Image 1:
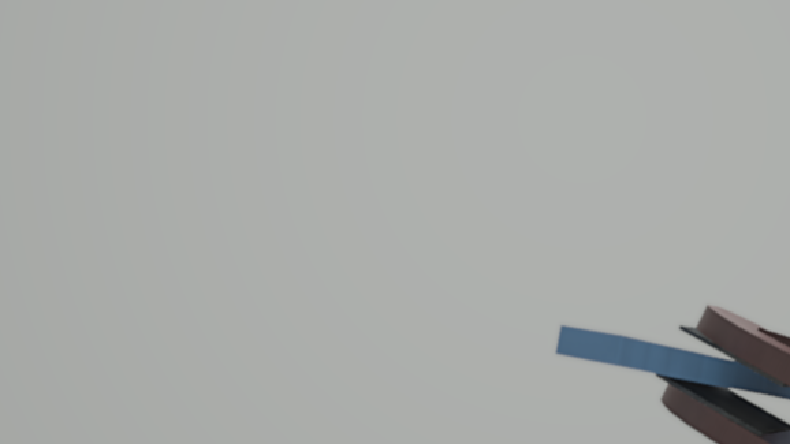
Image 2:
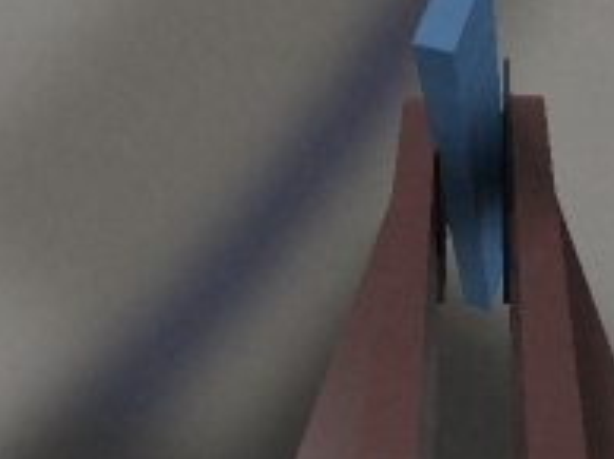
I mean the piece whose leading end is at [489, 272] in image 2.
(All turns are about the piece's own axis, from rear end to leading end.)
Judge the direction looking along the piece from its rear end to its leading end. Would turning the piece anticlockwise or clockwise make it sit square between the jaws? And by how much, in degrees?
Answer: 18° anticlockwise
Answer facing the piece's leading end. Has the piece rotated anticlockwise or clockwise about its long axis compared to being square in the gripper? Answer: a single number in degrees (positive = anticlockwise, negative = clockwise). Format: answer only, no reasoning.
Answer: 18
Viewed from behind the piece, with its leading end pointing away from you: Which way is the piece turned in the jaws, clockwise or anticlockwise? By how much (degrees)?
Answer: 18° clockwise
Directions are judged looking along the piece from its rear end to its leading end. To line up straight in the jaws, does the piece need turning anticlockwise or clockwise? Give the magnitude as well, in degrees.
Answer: 18° anticlockwise
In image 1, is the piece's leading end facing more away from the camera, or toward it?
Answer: toward
